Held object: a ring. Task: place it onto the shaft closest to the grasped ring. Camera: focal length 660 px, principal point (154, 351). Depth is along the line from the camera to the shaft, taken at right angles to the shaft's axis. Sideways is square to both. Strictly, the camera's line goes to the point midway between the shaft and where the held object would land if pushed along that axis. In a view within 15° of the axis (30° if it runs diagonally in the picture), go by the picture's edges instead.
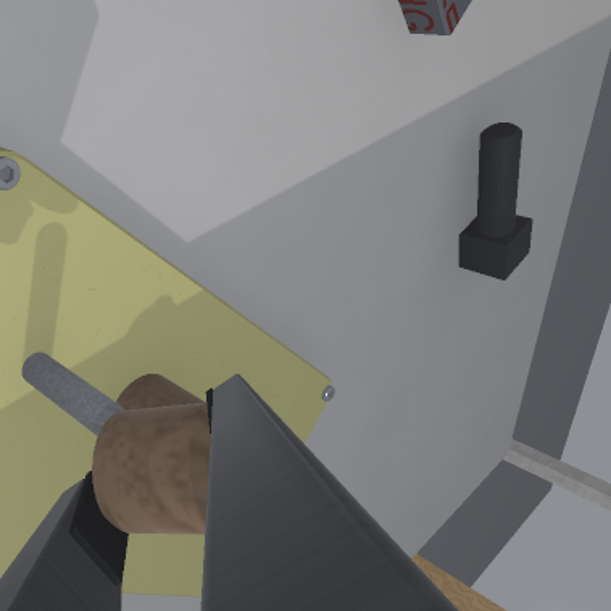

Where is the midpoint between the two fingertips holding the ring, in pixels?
(167, 455)
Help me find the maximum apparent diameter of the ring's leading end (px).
122 px
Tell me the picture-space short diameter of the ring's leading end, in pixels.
67 px
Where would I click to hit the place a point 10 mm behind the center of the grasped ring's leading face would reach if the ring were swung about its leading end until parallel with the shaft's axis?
(161, 497)
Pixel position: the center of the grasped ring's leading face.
(127, 471)
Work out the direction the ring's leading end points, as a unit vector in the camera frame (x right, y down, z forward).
[-0.85, 0.13, 0.51]
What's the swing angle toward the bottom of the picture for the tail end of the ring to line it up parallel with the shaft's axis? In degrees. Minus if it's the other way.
32
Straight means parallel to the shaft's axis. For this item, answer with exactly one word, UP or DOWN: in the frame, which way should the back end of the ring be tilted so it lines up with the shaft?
DOWN
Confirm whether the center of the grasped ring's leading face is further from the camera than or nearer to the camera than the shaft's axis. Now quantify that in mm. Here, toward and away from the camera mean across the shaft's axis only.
Nearer, 2.8 mm
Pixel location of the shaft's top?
(109, 421)
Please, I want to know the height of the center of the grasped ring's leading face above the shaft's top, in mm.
14.0 mm
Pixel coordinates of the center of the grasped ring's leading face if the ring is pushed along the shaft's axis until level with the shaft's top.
(85, 437)
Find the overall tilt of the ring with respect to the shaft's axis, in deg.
33 degrees
